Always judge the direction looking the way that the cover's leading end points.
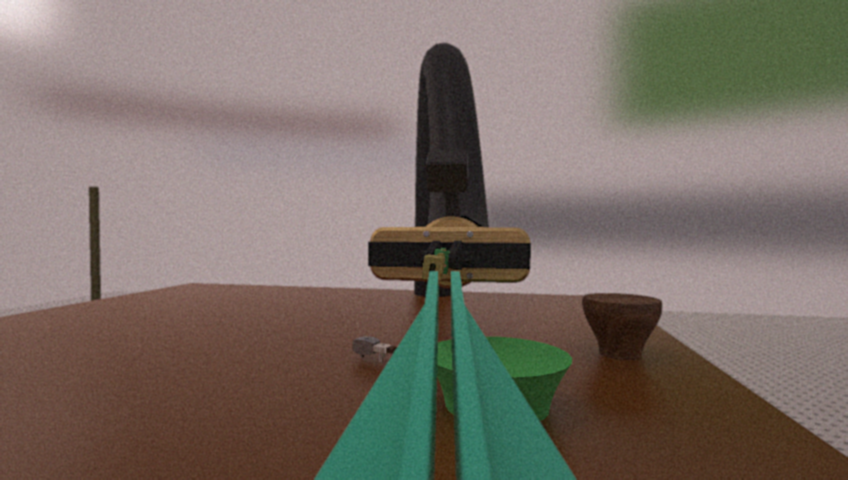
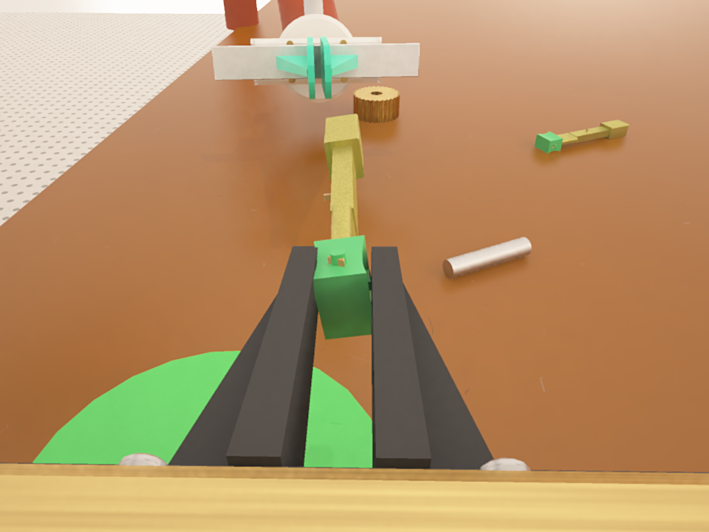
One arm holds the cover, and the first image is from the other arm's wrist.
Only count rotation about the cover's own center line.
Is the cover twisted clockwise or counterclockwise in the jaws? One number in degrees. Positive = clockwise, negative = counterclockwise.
-7.5

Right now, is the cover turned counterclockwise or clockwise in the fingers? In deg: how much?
counterclockwise, 7.5°
